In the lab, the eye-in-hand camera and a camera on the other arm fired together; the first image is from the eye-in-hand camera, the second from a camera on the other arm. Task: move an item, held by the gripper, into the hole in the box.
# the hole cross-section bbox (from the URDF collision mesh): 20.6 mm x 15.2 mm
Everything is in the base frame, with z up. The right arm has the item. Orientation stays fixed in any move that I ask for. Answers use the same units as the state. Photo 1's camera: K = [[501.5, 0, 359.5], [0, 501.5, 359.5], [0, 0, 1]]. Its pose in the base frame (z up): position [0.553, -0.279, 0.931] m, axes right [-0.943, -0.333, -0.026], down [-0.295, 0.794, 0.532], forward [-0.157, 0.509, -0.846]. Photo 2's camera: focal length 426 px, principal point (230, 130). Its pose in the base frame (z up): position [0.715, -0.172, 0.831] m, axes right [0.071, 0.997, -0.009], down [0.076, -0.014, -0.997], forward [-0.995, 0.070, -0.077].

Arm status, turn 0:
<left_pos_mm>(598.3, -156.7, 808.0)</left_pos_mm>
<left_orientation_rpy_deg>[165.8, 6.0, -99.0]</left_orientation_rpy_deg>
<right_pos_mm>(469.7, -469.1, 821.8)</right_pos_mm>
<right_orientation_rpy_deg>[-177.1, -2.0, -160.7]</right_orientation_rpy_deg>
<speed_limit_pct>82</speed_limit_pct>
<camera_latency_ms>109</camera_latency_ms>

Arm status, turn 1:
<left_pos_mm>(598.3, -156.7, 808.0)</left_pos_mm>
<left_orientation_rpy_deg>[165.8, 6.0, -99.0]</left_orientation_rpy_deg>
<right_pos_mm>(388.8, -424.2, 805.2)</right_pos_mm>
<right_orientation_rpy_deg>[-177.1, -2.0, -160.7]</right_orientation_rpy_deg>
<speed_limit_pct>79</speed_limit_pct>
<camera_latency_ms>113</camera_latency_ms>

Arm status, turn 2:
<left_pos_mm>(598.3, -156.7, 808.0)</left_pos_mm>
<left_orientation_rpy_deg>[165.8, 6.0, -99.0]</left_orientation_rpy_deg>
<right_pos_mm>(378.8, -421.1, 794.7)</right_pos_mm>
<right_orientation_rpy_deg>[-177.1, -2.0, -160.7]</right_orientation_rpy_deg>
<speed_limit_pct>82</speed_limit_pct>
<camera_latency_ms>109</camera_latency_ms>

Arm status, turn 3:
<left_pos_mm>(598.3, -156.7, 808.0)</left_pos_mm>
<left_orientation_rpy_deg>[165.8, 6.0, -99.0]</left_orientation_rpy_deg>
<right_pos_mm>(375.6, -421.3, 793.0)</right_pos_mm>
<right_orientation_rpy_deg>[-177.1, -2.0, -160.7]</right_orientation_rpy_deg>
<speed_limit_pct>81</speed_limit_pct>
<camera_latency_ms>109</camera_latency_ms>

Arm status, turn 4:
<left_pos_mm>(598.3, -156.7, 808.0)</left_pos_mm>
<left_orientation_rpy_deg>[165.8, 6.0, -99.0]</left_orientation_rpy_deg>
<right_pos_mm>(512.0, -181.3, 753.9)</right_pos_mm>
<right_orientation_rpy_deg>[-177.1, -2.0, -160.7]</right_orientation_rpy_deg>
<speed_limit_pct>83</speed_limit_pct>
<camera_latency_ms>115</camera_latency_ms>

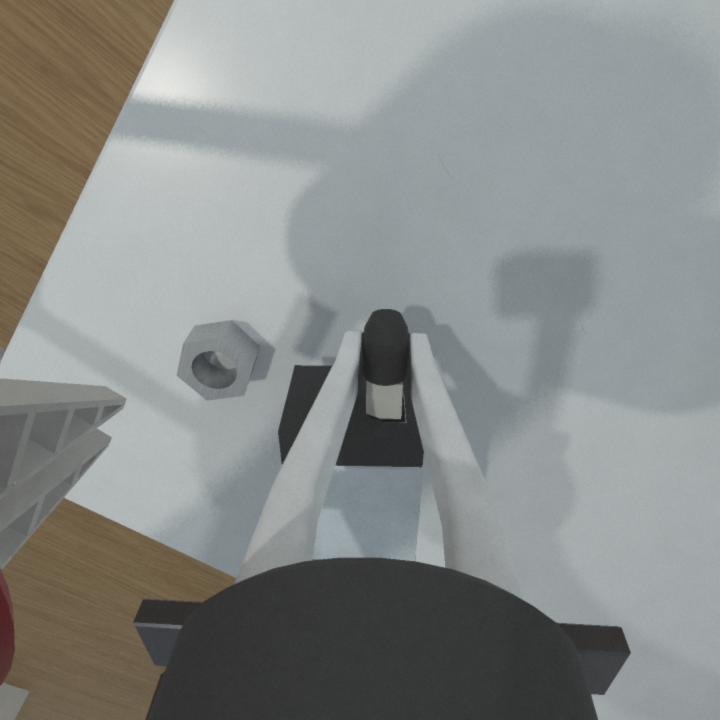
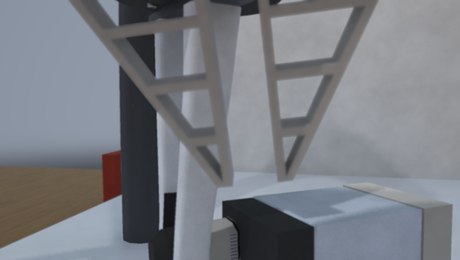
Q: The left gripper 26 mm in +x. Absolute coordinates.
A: (624.3, -156.7, 808.0)

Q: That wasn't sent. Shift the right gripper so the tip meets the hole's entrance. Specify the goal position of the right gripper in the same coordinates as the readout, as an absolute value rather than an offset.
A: (510.1, -180.3, 753.3)

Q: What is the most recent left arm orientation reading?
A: [165.8, 6.0, -99.0]
